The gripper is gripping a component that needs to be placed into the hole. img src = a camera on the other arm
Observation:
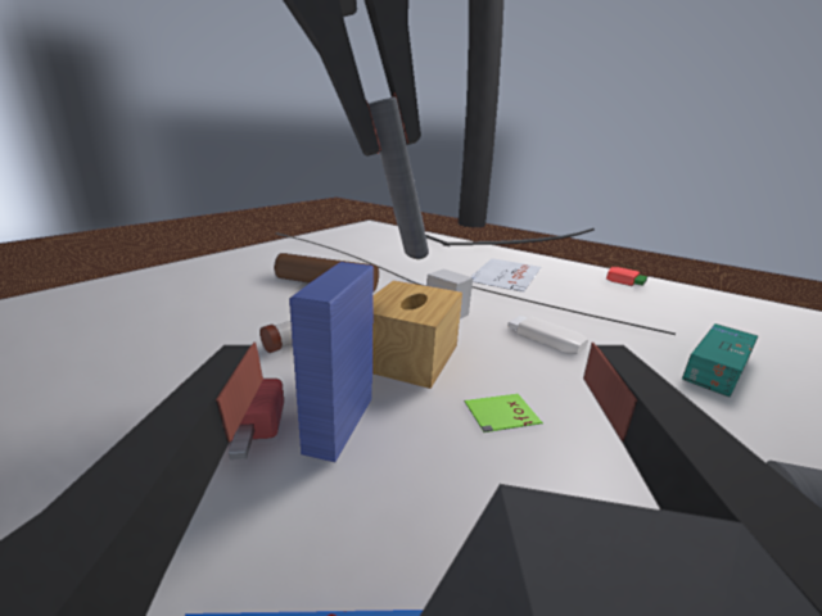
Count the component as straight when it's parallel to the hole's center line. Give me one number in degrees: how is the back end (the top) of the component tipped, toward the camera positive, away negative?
+6°
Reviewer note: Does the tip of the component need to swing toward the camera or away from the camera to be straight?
The tip needs to swing 6° toward the camera.
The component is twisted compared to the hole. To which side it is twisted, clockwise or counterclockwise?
Counterclockwise
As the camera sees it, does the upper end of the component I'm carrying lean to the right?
No
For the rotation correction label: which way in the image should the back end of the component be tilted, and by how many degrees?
Right, 15°
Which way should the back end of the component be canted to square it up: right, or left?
It should be canted right.
